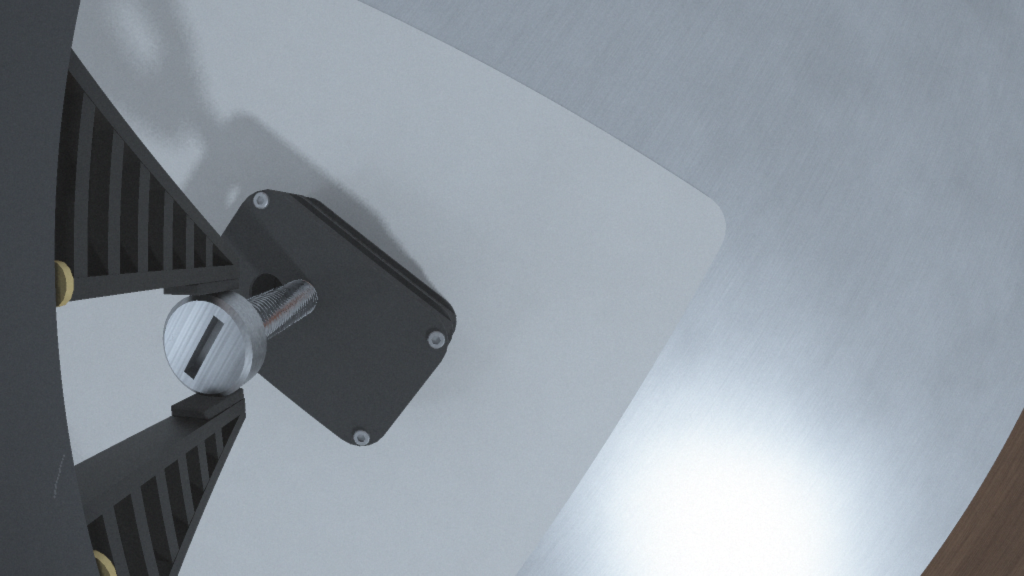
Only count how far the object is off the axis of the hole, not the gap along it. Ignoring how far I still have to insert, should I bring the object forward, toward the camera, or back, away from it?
I should bring it back.

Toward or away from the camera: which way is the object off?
Toward the camera

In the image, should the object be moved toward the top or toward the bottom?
Top

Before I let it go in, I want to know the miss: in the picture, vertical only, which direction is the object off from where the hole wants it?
Down

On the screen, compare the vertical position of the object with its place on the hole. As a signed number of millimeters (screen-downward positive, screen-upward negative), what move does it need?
-4.6 mm

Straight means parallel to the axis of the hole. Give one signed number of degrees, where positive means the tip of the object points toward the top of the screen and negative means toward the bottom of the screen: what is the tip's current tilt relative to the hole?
3
